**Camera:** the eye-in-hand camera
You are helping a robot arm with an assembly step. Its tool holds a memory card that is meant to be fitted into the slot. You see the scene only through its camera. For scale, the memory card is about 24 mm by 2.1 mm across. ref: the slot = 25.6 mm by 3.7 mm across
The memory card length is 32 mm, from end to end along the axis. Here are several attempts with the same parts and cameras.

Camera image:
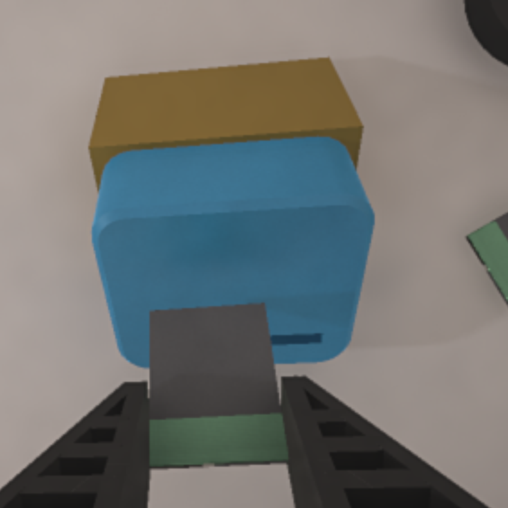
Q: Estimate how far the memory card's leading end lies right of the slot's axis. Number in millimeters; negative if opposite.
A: -13.1

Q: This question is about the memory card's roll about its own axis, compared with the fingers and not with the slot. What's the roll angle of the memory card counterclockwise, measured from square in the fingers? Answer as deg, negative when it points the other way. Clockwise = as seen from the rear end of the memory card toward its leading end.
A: 0
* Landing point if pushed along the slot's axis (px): (205, 280)
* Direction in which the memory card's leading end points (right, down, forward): [-0.01, -0.80, 0.60]

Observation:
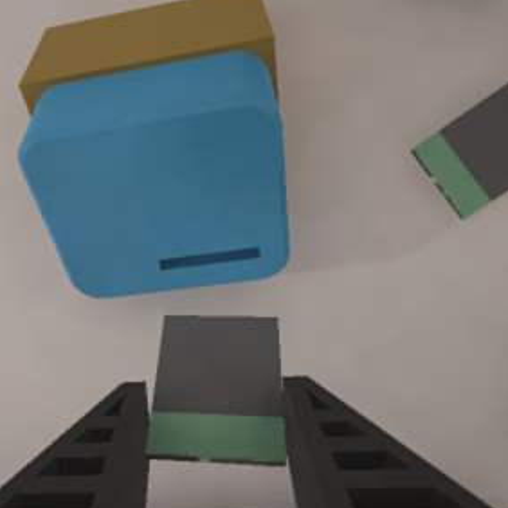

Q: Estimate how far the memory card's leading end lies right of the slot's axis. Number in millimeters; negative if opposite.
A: 1.8

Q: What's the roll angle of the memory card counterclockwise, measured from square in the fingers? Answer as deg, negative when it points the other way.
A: 0
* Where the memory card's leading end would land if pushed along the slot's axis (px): (215, 244)
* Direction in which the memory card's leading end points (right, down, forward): [0.11, -0.69, 0.71]

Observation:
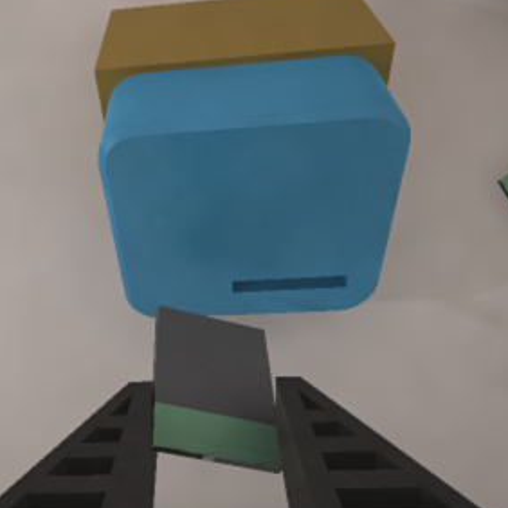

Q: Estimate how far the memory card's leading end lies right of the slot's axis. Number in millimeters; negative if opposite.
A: -17.9

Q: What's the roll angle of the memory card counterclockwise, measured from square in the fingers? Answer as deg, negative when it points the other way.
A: -23
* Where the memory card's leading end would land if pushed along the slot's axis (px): (209, 287)
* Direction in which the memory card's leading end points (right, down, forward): [0.03, -0.68, 0.74]

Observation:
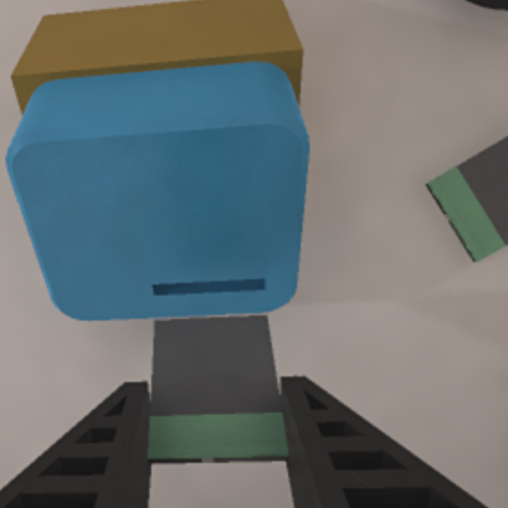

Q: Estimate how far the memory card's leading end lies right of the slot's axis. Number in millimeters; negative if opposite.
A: 0.0

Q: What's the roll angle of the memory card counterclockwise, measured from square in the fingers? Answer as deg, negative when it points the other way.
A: 0
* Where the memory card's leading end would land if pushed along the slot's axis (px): (208, 287)
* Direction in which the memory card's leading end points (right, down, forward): [0.03, -0.68, 0.74]

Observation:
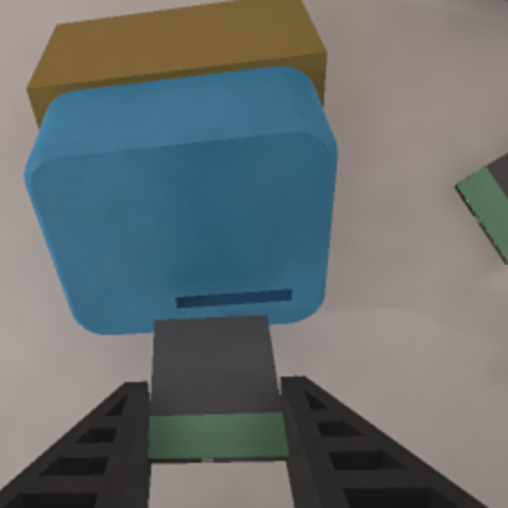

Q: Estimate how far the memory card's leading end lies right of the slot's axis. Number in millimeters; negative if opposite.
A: -5.3

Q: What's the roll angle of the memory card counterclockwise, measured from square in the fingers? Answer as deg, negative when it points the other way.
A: 0
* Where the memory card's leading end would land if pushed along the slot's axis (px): (209, 299)
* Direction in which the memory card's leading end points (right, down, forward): [0.03, -0.68, 0.74]

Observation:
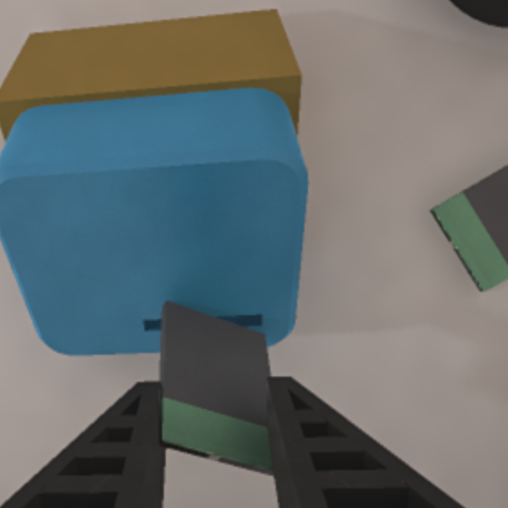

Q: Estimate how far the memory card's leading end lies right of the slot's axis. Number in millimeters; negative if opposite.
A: 2.7

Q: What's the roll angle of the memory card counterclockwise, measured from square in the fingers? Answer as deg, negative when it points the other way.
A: -31
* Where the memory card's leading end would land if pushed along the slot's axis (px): (214, 319)
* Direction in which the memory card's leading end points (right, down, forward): [0.03, -0.68, 0.74]

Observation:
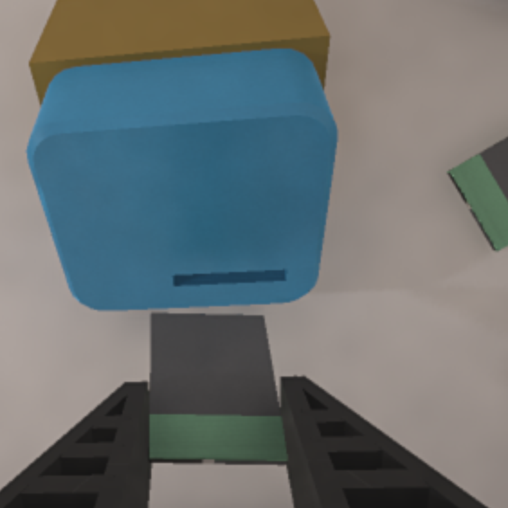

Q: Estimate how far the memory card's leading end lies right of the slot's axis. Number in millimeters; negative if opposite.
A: -5.3

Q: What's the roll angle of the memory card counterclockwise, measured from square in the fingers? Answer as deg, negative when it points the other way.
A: -8
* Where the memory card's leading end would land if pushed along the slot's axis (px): (205, 279)
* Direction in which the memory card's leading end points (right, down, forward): [0.00, -0.72, 0.70]

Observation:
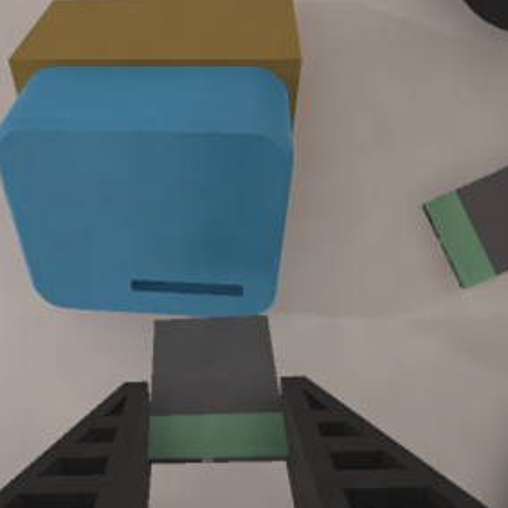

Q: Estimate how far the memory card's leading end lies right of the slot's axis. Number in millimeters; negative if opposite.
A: 5.9

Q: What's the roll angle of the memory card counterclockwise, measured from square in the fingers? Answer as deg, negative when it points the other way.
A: 0
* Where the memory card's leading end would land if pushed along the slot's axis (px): (212, 288)
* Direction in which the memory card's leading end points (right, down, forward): [0.03, -0.68, 0.74]
